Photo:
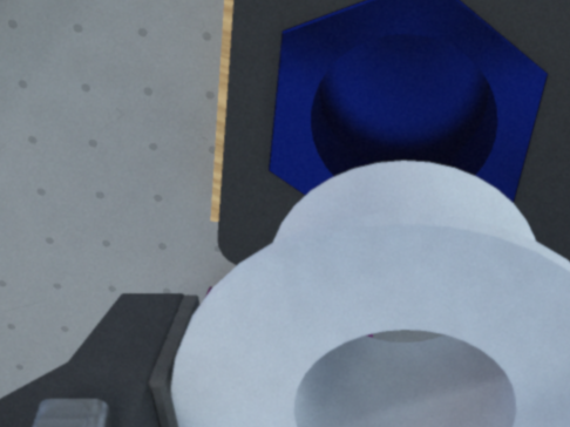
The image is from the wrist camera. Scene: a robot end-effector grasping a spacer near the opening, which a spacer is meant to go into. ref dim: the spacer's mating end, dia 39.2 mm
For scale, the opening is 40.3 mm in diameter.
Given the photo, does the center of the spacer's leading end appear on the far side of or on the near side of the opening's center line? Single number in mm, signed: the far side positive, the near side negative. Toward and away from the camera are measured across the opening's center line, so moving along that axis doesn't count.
0.6
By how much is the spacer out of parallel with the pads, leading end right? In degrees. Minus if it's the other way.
0
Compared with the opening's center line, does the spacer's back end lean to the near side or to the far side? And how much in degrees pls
3° to the far side
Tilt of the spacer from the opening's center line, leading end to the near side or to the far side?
Near side
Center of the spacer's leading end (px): [404, 277]
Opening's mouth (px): [404, 124]
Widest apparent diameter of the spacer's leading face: 269 px
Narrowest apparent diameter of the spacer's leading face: 212 px
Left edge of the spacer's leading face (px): [270, 278]
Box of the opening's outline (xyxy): [310, 34, 497, 205]
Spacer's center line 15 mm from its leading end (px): [405, 355]
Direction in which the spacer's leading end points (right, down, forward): [-0.02, -0.46, 0.89]
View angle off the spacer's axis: 40°
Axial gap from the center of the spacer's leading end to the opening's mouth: 53.5 mm
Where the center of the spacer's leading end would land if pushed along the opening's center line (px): [404, 127]
